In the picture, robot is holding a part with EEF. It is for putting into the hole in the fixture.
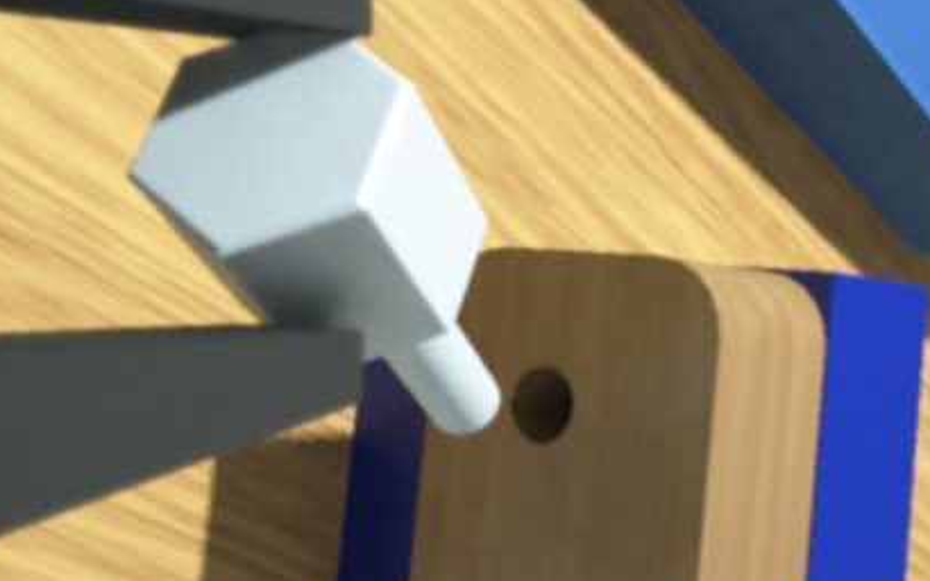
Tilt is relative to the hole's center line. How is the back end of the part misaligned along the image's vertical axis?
Tilted up

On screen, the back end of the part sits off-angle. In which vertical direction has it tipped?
Up

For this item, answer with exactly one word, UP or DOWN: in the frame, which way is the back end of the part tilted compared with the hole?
UP

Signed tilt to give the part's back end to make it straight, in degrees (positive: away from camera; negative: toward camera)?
+22°

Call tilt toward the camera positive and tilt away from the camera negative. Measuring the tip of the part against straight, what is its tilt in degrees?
-22°

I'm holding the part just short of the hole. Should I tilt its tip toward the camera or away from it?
Toward the camera.

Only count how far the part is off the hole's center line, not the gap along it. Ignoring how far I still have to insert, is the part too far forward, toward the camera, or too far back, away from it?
It's too far forward.

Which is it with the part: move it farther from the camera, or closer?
Move it farther from the camera, 1.9 mm.
